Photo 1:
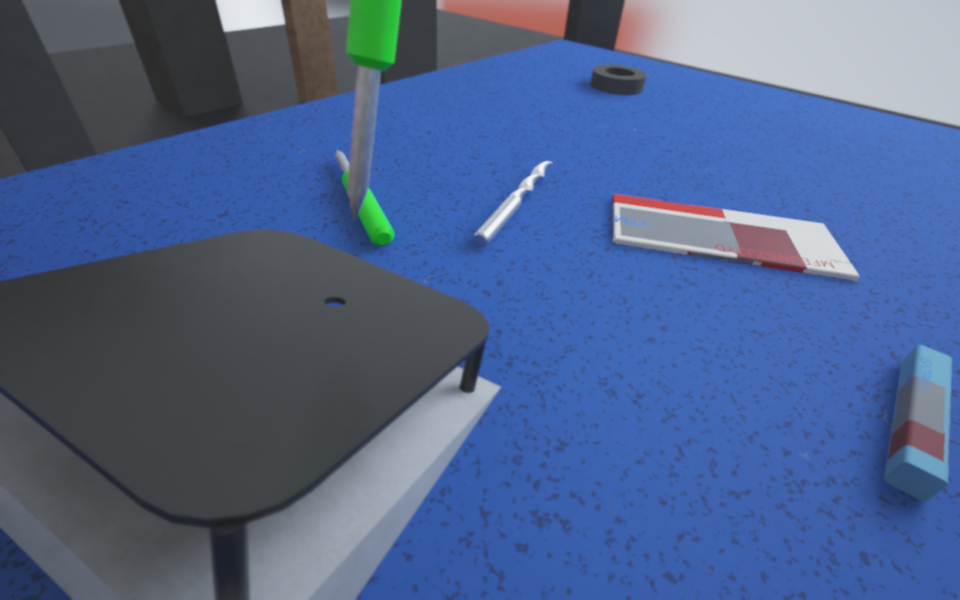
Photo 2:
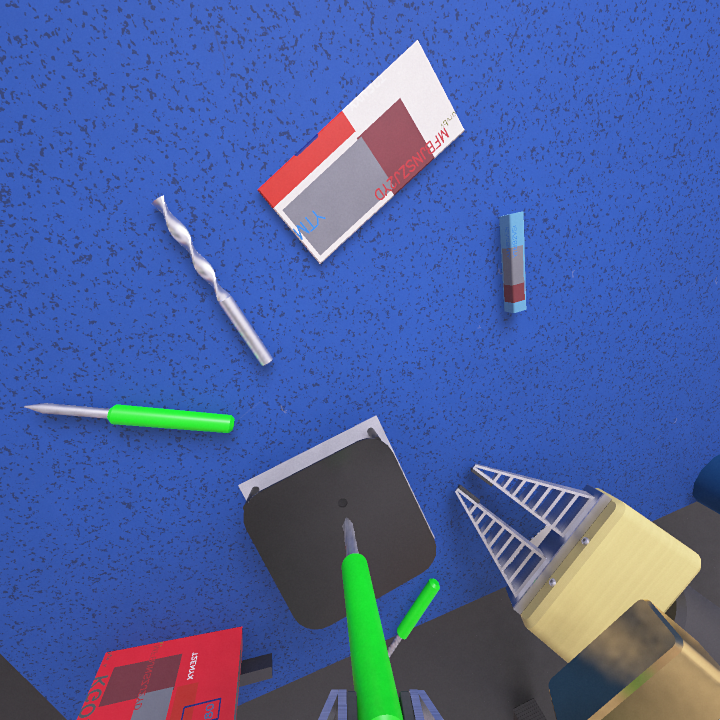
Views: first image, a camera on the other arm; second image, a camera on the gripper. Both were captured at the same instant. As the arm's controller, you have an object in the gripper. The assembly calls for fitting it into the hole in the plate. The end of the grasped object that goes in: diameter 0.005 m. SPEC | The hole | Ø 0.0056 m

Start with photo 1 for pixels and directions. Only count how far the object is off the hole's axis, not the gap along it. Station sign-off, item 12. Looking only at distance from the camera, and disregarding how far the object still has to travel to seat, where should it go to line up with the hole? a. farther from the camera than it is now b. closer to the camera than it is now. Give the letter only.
b

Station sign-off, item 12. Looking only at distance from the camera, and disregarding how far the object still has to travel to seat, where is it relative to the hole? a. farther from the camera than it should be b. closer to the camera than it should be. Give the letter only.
a

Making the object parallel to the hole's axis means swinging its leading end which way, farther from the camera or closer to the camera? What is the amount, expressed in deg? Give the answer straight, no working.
0°

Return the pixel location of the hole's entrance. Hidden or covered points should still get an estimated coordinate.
(335,301)

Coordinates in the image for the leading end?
(354,219)

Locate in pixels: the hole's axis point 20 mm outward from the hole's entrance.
(340,230)

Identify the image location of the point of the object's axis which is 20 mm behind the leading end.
(362,136)

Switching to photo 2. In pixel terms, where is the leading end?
(346,517)

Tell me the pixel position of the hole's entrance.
(342,502)

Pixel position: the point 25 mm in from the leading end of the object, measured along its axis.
(351,547)

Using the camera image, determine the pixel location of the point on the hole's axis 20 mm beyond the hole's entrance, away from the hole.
(345,521)

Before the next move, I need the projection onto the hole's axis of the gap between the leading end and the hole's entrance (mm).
23.0

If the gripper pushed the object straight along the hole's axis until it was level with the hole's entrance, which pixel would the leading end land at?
(343,496)

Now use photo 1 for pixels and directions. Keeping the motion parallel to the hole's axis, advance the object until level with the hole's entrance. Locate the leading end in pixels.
(348,300)
